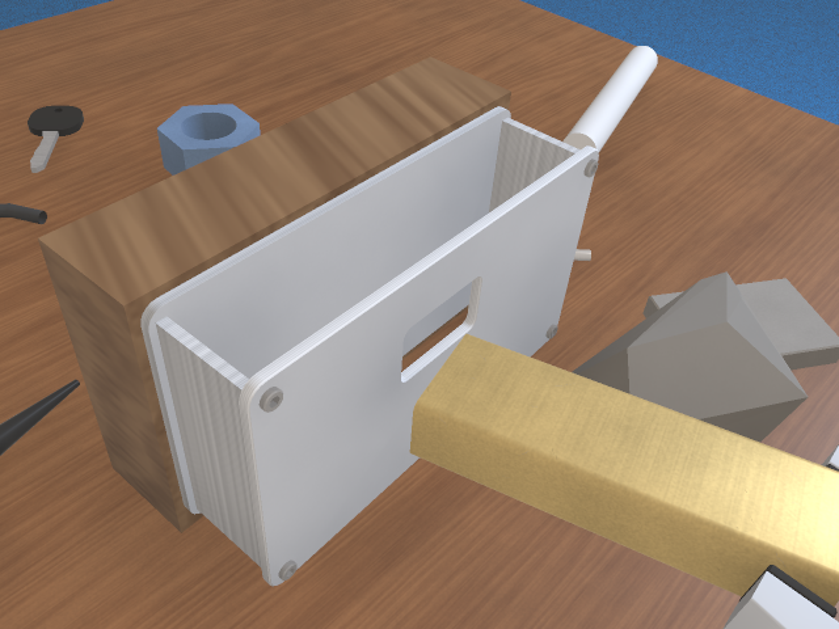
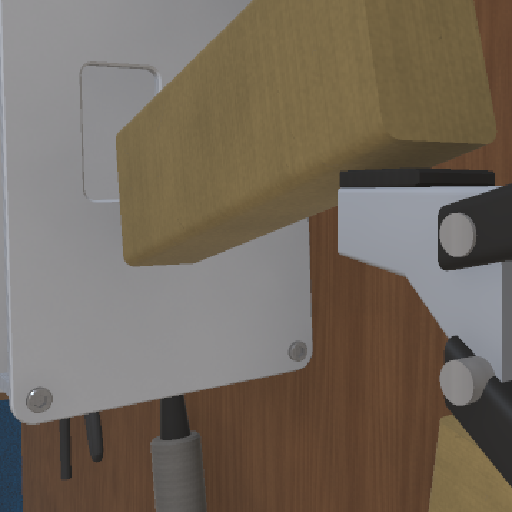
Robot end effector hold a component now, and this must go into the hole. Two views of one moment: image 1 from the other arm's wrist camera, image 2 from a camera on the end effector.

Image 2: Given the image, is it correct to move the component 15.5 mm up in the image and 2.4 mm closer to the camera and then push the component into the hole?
No. Swing the component's tail end 13.5° down in the image, pivoting on its leading end. Roll it 2.4° counterclockwise, as seen from its tail end. Then make that move, and guide it straight in.
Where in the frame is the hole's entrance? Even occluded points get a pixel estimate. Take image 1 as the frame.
[442, 328]
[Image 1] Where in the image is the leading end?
[439, 392]
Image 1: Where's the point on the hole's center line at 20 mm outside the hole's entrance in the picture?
[503, 366]
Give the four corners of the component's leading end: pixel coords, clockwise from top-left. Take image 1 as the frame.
[468, 330], [461, 380], [409, 457], [413, 405]
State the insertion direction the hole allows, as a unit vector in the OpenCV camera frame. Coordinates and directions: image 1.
[-0.76, -0.47, 0.45]
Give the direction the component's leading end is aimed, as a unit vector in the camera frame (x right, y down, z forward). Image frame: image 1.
[-0.89, -0.33, 0.31]
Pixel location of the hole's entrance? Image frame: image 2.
[123, 132]
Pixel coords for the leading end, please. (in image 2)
[159, 196]
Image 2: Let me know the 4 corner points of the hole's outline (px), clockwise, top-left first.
[81, 63], [158, 68], [162, 197], [85, 200]
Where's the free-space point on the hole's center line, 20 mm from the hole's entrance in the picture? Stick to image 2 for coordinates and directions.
[155, 126]
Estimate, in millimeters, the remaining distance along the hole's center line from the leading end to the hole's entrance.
11.9 mm
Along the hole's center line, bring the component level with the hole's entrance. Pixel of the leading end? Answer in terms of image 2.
[139, 196]
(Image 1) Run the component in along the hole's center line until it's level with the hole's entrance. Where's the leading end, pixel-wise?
[403, 368]
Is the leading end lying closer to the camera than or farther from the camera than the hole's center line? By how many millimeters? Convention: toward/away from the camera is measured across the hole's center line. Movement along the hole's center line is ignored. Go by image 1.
Closer, 6.9 mm
